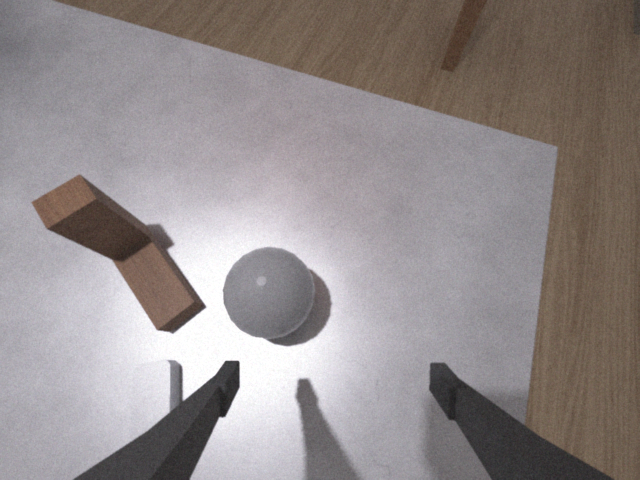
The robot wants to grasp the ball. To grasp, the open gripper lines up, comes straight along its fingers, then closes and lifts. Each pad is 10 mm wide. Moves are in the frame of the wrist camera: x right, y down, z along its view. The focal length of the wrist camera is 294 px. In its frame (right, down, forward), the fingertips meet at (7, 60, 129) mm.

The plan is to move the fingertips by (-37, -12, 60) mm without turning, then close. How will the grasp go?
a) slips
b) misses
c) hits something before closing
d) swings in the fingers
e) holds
e

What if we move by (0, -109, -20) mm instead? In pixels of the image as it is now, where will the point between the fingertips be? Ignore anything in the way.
(337, 107)

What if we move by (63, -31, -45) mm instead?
(561, 338)

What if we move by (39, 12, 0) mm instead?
(422, 403)

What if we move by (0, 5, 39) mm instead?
(331, 353)
